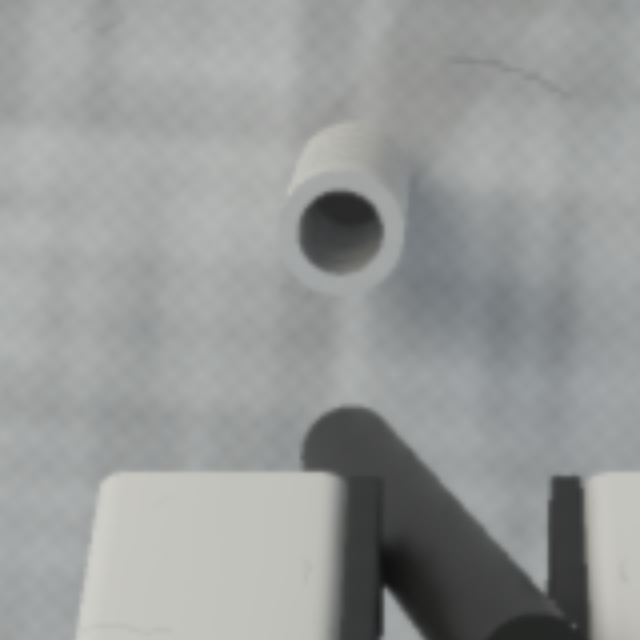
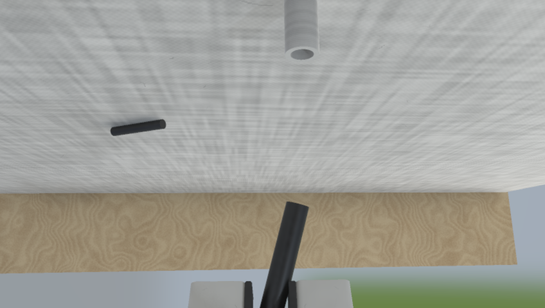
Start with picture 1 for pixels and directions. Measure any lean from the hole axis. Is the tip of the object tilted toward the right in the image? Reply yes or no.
no

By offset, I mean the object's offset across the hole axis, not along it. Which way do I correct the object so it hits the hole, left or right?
left

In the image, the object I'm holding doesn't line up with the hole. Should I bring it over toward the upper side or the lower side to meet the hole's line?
upper

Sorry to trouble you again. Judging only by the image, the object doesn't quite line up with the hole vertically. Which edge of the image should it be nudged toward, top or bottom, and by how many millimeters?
Top, 4 mm

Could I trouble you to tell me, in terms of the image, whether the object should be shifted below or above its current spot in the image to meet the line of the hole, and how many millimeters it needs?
Above, 4 mm
